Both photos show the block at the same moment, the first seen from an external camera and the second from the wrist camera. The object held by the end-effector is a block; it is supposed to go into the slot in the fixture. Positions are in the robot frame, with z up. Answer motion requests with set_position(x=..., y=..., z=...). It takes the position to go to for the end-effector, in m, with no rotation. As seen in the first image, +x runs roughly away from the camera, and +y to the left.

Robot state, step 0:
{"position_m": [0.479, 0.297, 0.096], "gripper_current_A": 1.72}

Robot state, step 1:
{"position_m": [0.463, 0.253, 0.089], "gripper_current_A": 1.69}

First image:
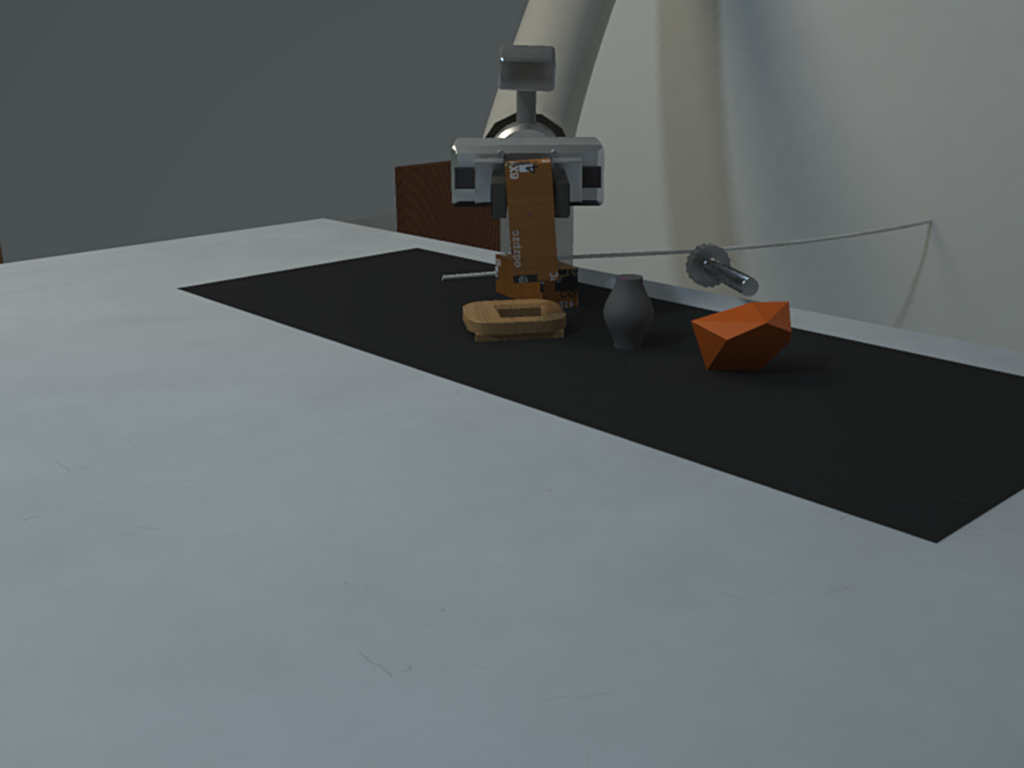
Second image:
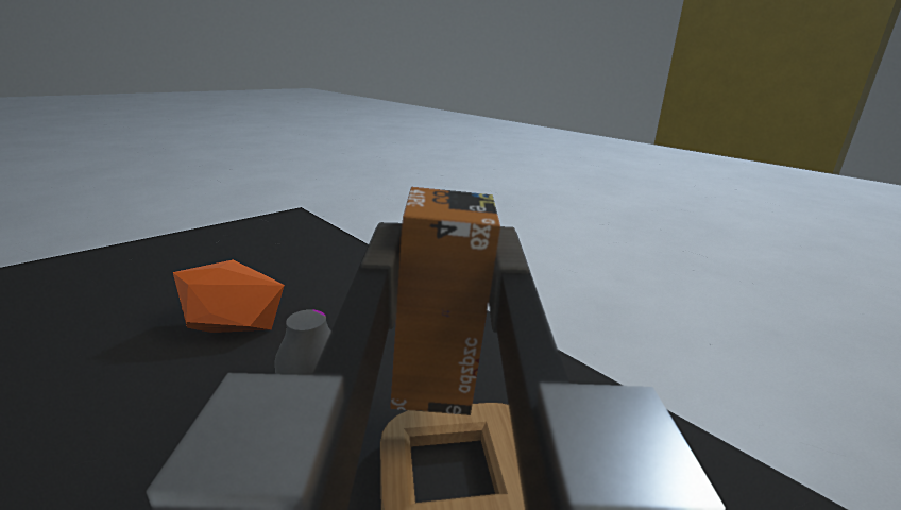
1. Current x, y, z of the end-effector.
[0.463, 0.253, 0.089]
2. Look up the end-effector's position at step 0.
[0.479, 0.297, 0.096]
